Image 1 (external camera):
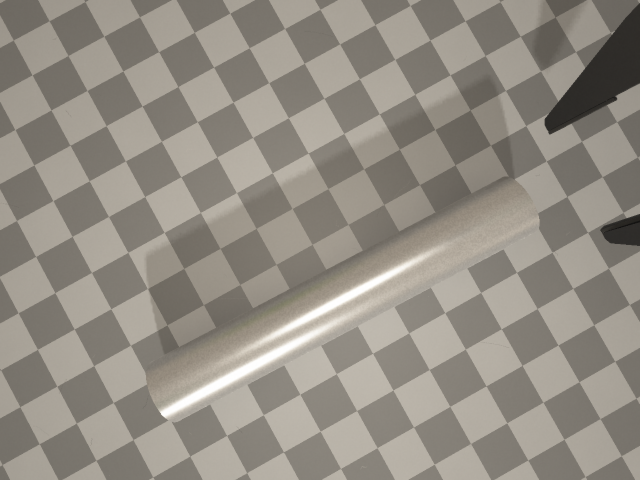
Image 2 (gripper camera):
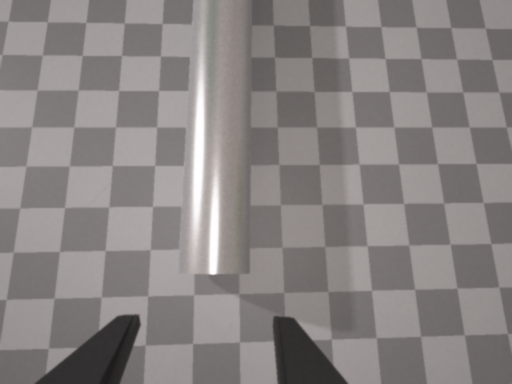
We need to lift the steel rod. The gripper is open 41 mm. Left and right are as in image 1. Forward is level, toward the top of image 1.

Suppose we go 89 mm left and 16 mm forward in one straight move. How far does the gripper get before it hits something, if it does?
All the way
